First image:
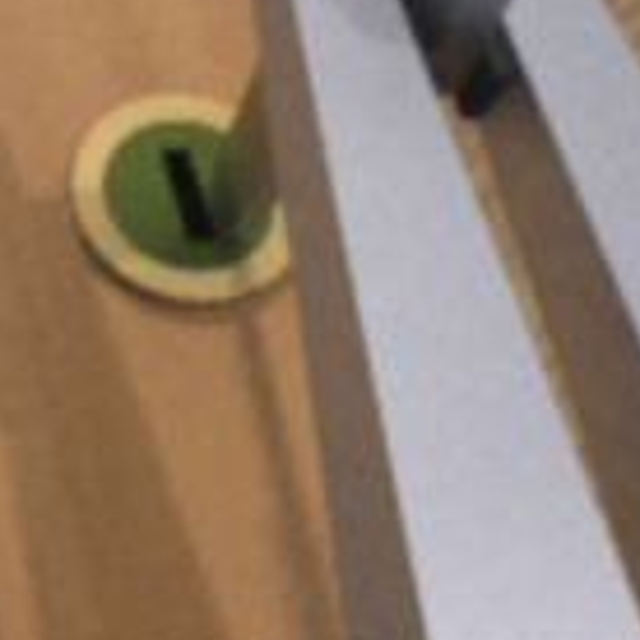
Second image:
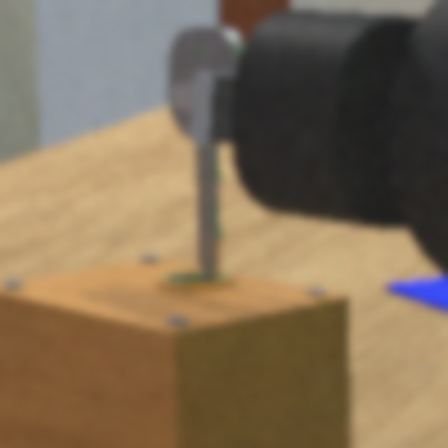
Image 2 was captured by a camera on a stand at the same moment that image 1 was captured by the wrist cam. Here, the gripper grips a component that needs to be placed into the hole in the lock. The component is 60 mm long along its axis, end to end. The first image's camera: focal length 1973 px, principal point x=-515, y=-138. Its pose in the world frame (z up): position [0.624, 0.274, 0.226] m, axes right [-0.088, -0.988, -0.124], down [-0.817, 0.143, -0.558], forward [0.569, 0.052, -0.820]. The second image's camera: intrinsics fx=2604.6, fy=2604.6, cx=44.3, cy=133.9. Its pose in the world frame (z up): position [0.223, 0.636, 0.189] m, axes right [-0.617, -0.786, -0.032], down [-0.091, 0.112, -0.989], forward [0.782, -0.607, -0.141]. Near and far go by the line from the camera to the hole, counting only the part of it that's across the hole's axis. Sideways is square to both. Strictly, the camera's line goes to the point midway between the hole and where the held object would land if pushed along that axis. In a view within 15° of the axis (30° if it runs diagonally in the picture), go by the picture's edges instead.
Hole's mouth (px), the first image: x=187, y=194
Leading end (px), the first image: x=230, y=222
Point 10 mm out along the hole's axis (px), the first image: x=208, y=142
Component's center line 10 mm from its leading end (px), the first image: x=258, y=161
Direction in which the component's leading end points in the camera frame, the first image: [0.06, 0.63, 0.77]
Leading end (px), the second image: x=211, y=276
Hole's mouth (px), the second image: x=195, y=277
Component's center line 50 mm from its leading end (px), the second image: x=206, y=70
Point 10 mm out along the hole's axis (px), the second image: x=194, y=237
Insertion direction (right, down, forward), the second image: [0.03, 0.99, 0.14]
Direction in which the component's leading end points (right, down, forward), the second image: [0.03, 1.00, 0.03]
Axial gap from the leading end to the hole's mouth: 0.3 mm
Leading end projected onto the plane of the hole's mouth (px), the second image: x=211, y=277
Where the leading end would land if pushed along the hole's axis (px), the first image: x=229, y=223
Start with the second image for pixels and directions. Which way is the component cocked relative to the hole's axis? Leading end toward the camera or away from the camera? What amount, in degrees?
Toward, 6 degrees
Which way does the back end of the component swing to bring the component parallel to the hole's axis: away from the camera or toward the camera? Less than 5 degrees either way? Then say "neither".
Toward
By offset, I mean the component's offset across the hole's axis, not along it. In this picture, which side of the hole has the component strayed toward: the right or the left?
It has strayed toward the right.
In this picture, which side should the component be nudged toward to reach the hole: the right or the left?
It should be nudged toward the left.
